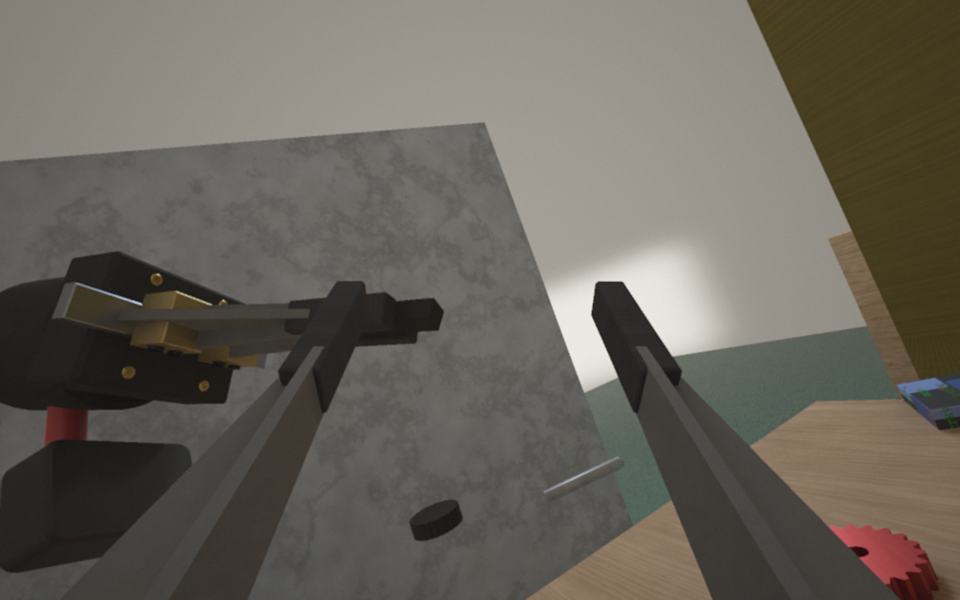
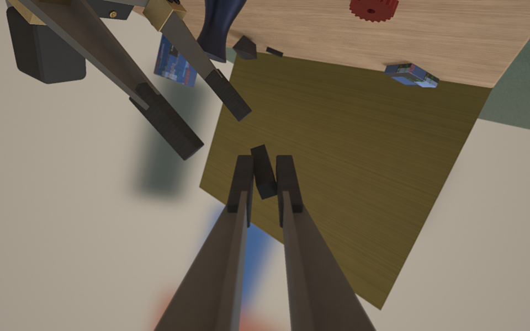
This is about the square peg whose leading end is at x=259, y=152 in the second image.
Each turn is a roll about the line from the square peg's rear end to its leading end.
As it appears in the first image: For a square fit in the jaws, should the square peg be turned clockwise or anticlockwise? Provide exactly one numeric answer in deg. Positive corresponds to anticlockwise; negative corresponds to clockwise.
+17

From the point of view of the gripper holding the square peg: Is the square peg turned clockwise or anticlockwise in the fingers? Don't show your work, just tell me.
anticlockwise

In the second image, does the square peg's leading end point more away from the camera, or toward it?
away
